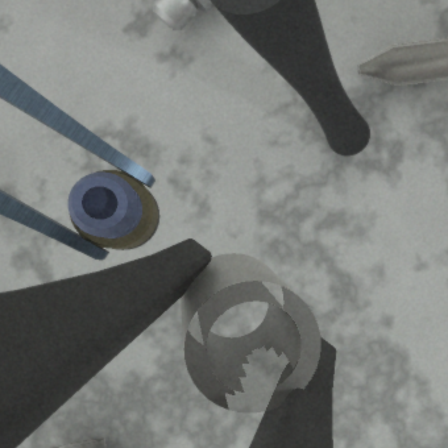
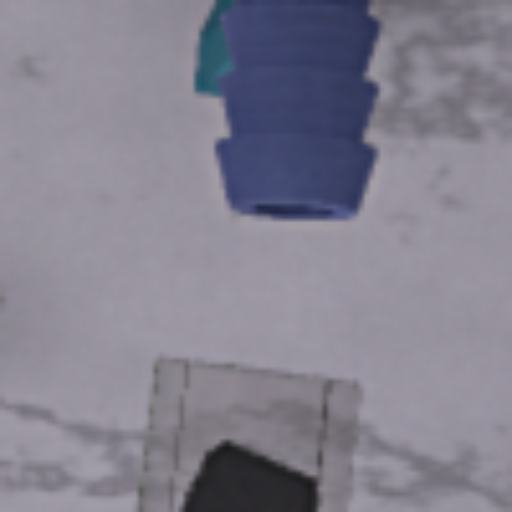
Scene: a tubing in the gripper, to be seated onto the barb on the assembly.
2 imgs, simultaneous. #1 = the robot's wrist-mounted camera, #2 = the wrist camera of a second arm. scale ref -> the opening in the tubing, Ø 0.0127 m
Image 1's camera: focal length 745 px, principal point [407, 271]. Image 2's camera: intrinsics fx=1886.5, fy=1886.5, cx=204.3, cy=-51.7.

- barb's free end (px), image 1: [99, 202]
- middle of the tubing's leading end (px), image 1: [232, 303]
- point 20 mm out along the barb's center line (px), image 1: [84, 194]
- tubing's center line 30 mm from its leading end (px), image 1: [249, 338]
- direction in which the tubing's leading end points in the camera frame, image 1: [-0.30, -0.13, 0.95]
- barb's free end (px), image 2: [293, 211]
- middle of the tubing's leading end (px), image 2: [258, 369]
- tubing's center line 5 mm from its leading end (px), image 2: [251, 427]
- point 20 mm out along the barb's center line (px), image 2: [280, 491]
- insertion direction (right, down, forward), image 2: [0.06, -0.96, 0.28]
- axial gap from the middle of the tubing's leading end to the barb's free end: 9.6 mm
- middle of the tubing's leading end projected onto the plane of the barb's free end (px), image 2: [264, 259]
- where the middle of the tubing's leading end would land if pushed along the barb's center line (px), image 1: [230, 299]
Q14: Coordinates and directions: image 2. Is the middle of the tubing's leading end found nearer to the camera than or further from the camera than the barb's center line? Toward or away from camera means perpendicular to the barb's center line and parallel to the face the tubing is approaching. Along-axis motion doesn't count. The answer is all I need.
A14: further
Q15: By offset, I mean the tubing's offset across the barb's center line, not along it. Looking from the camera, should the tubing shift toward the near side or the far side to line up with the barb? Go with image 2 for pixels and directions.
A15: Near side
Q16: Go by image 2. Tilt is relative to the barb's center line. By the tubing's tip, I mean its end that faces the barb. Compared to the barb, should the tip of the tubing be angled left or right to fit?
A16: Left.
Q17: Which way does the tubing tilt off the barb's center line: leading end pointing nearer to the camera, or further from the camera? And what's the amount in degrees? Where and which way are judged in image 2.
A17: nearer, 5°
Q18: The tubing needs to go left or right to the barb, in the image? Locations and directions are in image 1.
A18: Left
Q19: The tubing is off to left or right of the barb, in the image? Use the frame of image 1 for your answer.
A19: Right
